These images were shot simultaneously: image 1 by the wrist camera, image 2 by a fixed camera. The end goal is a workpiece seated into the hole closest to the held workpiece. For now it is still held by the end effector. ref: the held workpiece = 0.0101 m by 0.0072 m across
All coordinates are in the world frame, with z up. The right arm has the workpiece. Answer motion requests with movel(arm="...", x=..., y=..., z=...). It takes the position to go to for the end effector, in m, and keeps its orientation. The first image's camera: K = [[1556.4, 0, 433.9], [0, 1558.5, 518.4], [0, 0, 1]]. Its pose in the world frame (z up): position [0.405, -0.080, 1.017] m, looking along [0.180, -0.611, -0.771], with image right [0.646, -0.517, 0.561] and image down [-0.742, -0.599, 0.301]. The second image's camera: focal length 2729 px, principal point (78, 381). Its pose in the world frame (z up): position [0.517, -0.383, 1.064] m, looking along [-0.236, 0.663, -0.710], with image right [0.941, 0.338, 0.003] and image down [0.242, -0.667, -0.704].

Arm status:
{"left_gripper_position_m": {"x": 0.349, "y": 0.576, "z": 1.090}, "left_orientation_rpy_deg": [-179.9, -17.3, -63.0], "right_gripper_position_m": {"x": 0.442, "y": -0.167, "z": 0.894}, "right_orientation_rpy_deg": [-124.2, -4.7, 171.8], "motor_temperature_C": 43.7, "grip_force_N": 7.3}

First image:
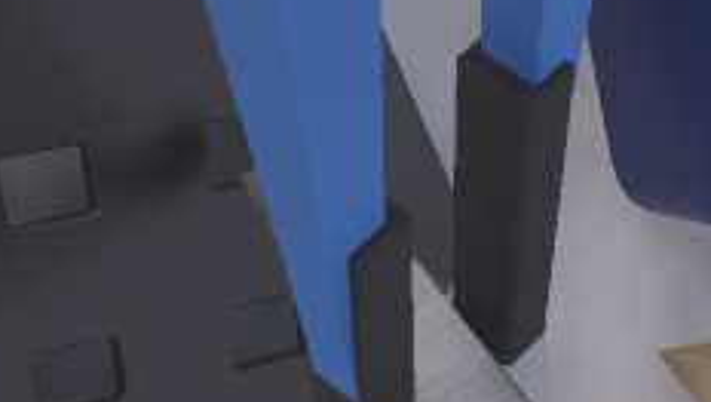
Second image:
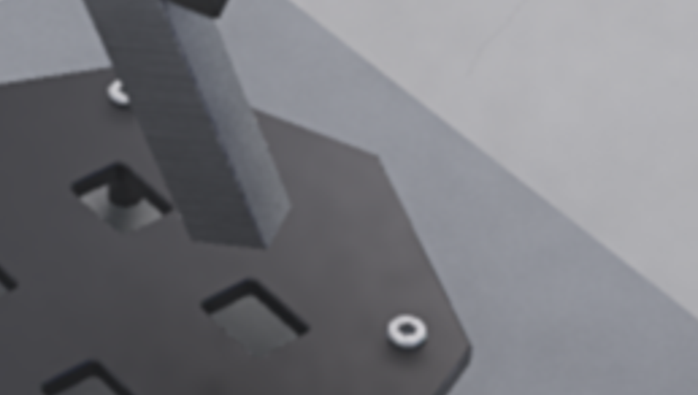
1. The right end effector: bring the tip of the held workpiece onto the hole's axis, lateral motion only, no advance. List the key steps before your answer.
Now at {"x": 0.442, "y": -0.167, "z": 0.894}
Move by {"x": 0.002, "y": 0.000, "z": 0.000}
x: 0.442 + 0.002 = 0.444
y: -0.167 + 0.000 = -0.167
z: 0.894 + 0.000 = 0.894
Final answer: movel(arm="right", x=0.444, y=-0.167, z=0.894)

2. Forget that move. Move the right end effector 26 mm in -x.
movel(arm="right", x=0.416, y=-0.167, z=0.894)
